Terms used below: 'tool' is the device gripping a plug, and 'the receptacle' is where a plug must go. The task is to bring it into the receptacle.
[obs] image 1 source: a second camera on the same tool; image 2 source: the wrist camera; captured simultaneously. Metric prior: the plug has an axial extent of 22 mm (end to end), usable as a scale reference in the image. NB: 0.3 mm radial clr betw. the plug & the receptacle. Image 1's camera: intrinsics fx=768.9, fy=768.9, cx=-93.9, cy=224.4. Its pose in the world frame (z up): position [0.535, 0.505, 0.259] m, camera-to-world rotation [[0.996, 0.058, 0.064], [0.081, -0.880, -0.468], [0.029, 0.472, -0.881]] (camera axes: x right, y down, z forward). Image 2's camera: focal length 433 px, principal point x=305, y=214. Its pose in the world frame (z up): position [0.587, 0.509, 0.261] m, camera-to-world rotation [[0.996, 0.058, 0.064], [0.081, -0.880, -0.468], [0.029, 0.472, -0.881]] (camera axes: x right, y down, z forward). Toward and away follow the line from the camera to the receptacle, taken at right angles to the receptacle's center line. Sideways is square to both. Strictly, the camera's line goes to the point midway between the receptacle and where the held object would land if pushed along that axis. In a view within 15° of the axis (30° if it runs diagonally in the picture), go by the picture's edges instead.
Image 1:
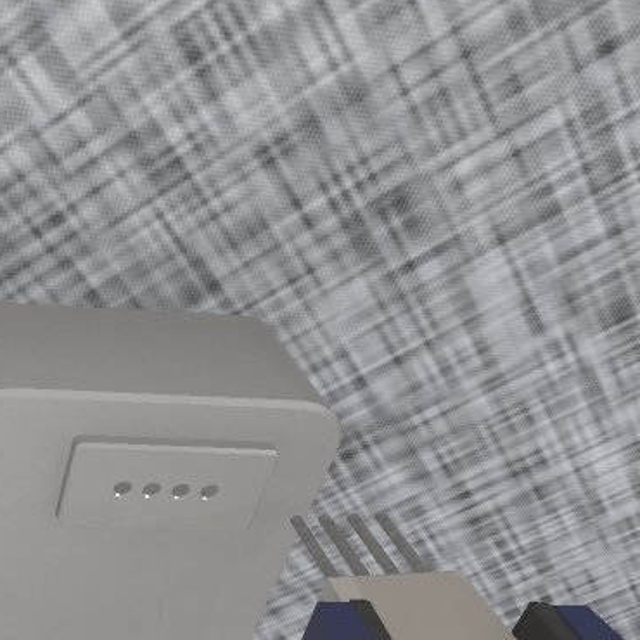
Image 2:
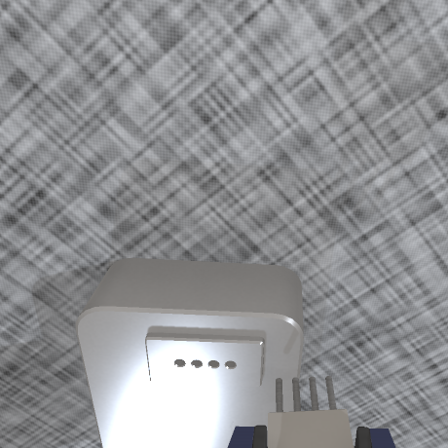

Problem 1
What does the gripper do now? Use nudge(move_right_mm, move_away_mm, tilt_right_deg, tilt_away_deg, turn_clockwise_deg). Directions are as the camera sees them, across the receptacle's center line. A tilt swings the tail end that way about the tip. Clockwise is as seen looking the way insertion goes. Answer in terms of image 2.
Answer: nudge(-20.8, -0.9, -3, 0, 3)
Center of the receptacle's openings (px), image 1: x=167, y=491
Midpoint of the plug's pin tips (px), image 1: x=338, y=517
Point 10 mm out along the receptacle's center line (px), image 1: x=197, y=564
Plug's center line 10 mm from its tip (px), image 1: x=391, y=593
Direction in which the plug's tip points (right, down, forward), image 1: [-0.07, -0.47, 0.88]
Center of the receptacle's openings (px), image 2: x=205, y=364
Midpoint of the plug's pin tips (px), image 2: x=303, y=379
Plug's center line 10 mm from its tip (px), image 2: x=307, y=421
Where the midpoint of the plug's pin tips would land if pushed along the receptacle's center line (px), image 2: x=303, y=373
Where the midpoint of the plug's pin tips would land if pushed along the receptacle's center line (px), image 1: x=331, y=507
